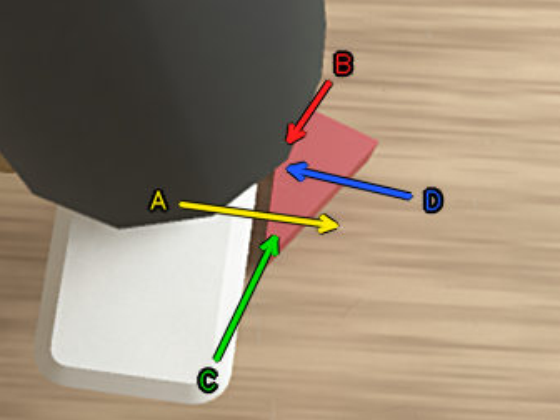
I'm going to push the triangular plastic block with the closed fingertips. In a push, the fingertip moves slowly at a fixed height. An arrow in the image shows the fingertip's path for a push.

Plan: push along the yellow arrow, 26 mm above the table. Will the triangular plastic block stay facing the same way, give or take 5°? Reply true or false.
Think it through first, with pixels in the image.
The push goes from (181, 204) to (334, 225).
In the image, it goes mostly right.
The center of mass is at (306, 175). Projected to the push's height, it's at (307, 171).
The push's line passes below the center of mass.
Pushing right, below the center of mass, turns it counterclockwise.
Answer: false
